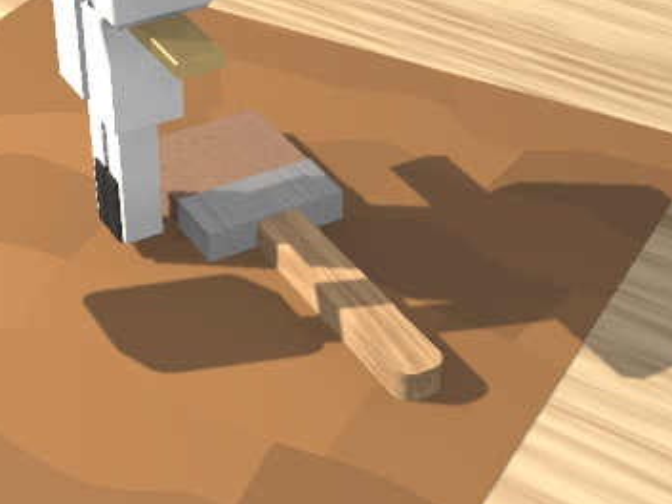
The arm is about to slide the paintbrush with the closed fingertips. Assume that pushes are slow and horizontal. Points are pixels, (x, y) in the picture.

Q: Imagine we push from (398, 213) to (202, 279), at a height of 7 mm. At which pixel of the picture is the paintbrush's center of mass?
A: (270, 220)

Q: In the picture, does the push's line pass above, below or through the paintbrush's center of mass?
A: Below it

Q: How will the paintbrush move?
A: It slides, and turns clockwise by about 35° (seen from above).
